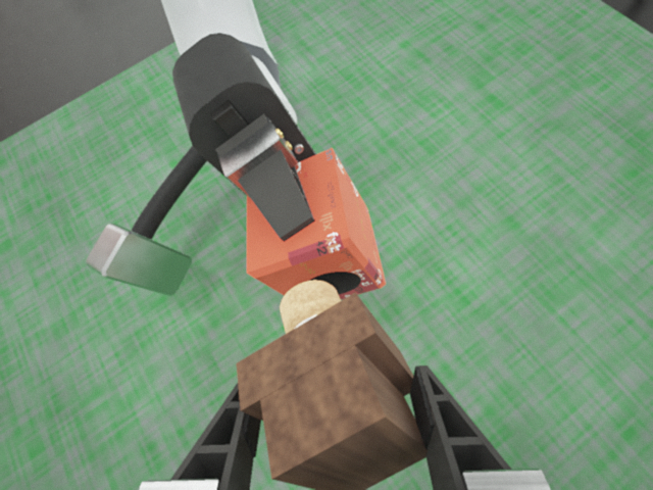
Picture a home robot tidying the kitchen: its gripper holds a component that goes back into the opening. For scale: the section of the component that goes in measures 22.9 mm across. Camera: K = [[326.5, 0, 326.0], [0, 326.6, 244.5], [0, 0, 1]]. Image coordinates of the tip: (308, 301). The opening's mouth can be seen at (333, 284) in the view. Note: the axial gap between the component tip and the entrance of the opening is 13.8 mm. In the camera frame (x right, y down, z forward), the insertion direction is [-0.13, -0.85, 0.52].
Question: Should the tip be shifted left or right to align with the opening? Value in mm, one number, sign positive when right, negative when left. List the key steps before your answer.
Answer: Tip at (308, 301), opening at (333, 284)
Gap along the axis ≈ 13.8 mm
Pushed straight in, it lands at (305, 269)
Its miss has a component of 25.5 px left
Scale that way ≈ 2.3 px/mm
Offset = 25.5 / 2.3 = 11.1 mm
So: 11.1
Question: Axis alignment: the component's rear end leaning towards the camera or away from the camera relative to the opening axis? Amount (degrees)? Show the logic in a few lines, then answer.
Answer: If it were straight, the component would be seen about 68° from end-on
It's seen about 49° from end-on
Its rear end leans 68 - 49 = 19° towards the camera, so its tip points away from the camera
So: 19° towards
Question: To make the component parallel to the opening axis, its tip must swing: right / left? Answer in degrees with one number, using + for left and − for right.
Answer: -11
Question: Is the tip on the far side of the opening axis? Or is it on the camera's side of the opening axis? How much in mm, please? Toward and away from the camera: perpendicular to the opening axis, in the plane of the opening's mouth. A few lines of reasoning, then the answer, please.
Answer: Tip at (308, 301), opening at (333, 284)
Gap along the axis ≈ 13.8 mm
Pushed straight in, it lands at (305, 269)
Its miss has a component of 18.4 px towards the camera
Scale that way ≈ 1.0 px/mm
Offset = 18.4 / 1.0 = 18.4 mm
So: 18.4 mm to the camera's side
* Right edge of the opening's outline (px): (361, 280)
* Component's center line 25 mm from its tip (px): (327, 355)
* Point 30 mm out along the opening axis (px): (343, 350)
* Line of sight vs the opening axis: 66°
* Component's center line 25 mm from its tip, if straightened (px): (315, 368)
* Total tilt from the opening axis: 22°
